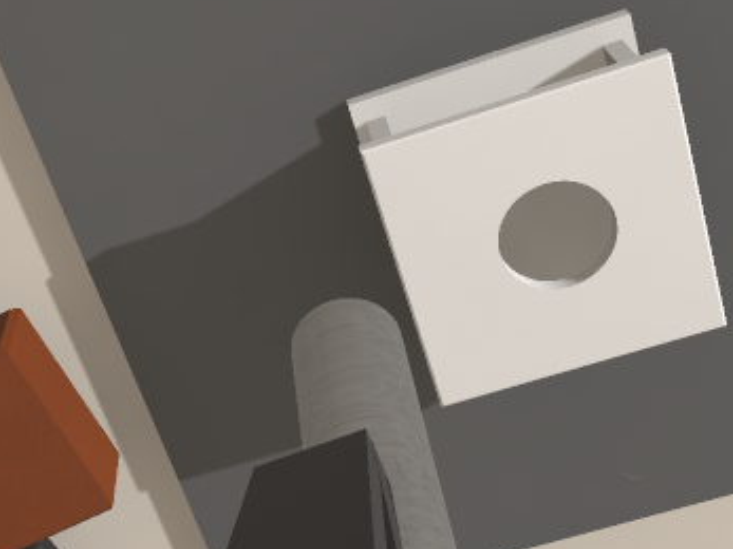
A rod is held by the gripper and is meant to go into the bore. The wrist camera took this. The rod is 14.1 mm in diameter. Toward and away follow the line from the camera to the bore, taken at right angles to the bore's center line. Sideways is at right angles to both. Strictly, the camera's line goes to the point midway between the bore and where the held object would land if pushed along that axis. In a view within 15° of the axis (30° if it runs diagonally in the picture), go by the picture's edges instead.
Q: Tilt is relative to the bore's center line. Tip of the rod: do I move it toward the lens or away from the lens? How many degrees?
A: Away from the lens, 3°
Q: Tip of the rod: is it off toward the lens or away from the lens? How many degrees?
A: Toward the lens, 3°
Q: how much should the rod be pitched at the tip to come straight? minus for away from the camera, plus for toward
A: -3°
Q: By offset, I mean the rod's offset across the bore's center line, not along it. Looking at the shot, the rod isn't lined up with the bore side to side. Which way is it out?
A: Left
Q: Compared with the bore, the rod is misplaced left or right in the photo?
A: Left
